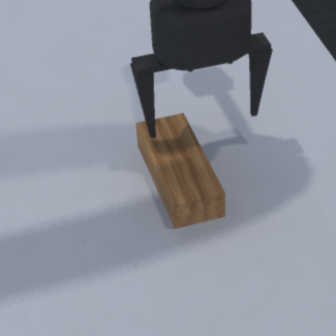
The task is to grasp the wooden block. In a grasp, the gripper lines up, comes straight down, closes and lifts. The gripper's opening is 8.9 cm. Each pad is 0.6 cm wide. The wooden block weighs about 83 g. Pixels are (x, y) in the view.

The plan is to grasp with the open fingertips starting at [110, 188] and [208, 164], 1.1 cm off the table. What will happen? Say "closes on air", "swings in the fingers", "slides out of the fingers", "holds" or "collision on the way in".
holds
